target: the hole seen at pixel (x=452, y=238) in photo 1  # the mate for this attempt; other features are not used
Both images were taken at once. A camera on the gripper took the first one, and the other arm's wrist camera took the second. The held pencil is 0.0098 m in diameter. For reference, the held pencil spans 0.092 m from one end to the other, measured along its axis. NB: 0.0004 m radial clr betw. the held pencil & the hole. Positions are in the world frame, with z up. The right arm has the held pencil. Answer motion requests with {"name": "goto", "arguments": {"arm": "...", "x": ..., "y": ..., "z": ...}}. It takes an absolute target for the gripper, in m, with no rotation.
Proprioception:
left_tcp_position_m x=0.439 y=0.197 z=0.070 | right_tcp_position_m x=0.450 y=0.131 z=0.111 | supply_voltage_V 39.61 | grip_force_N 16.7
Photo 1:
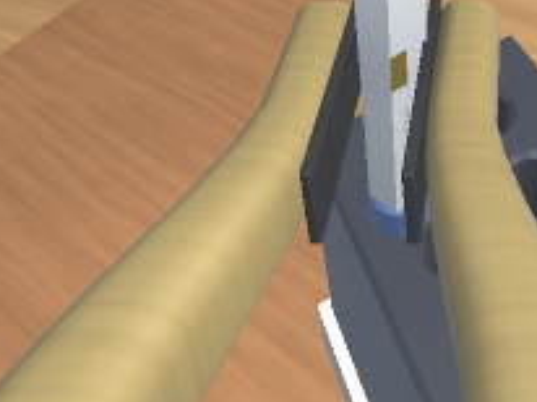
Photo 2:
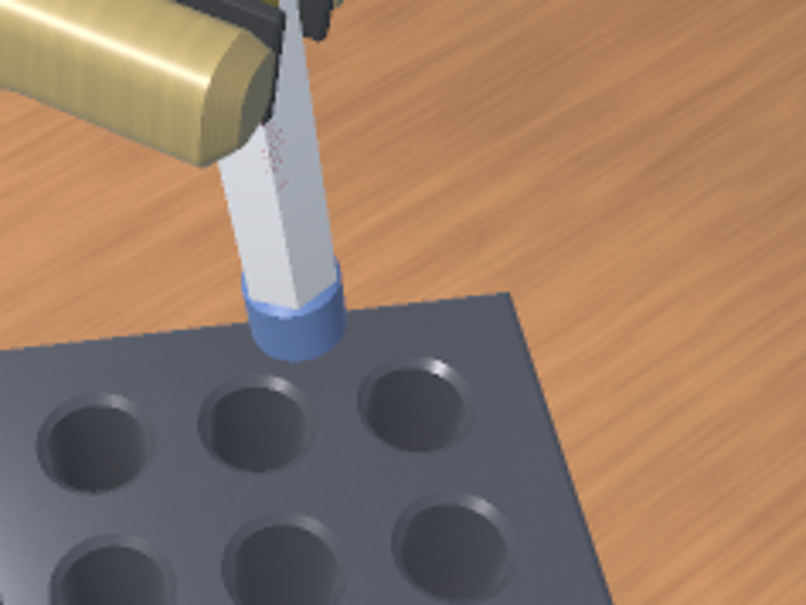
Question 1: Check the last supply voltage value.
39.61 V
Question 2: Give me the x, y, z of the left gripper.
x=0.439 y=0.197 z=0.070
